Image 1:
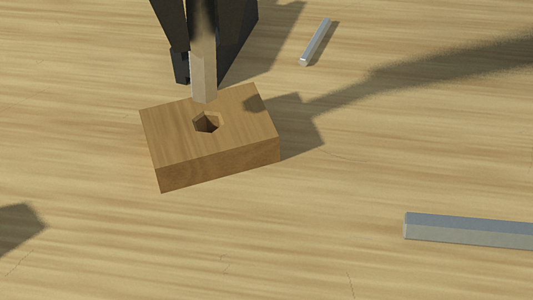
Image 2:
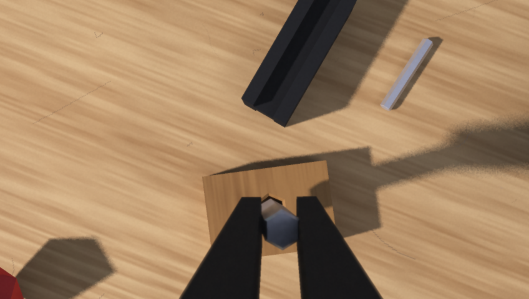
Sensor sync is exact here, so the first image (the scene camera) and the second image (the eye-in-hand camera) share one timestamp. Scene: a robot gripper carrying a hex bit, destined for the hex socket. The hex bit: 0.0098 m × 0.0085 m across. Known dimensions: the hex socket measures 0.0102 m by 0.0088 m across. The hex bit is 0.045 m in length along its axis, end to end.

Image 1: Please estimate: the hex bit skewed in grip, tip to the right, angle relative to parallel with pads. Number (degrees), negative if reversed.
-5
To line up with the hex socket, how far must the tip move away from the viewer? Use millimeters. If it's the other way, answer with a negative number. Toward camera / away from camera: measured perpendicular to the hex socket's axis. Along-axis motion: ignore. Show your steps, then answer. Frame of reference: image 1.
Tip at (204,96), hex socket at (207,121)
Gap along the axis ≈ 12.5 mm
Pushed straight in, it lands at (208,121)
Its miss has a component of 0.1 px away from the viewer
Scale that way ≈ 1.92 px/mm
Offset = 0.1 / 1.92 = 0.1 mm
Final answer: -0.1
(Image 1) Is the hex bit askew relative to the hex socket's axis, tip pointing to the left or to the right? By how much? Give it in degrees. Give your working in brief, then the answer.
Tip at (204,96)
30 mm back along its center line: (200,24)
If it were straight, that would be at (193,26)
The difference has a component of 7.6 px to the right
At about 3.17 px/mm, that's 7.6 / 3.17 = 2.4 mm
Its back end leans asin(2.4 / 30) = 5° that way, so its tip points to the left
Final answer: 5° left
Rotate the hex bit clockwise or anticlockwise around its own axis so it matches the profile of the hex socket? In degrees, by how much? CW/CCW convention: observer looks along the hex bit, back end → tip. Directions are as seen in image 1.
7° anticlockwise
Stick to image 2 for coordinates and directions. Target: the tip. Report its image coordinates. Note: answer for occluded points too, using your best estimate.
(270,213)
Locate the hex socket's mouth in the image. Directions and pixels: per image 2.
(270,210)
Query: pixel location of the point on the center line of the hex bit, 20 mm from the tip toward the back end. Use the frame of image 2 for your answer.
(275,219)
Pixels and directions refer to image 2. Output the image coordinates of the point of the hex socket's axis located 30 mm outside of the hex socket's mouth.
(269,219)
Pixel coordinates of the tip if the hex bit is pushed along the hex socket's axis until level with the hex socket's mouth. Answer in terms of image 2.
(271,209)
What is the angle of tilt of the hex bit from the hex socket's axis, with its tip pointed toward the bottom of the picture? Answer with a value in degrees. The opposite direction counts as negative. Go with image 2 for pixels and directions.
0
